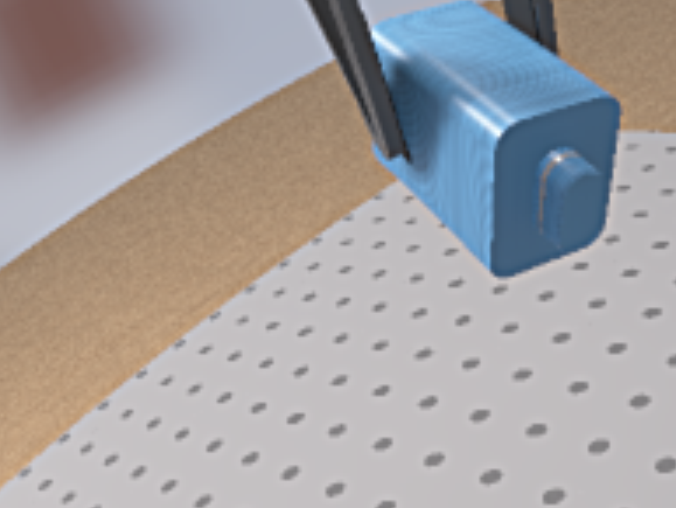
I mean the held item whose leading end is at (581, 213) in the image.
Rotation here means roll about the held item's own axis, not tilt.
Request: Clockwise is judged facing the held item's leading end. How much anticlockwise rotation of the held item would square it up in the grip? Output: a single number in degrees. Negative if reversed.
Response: 12.7

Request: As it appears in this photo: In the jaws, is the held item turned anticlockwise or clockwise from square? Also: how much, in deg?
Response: clockwise, 12.7°

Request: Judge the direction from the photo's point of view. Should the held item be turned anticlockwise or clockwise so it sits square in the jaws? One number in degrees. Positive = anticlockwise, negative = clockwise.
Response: 12.7

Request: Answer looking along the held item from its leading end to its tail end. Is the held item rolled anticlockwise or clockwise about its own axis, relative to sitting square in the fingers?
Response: clockwise
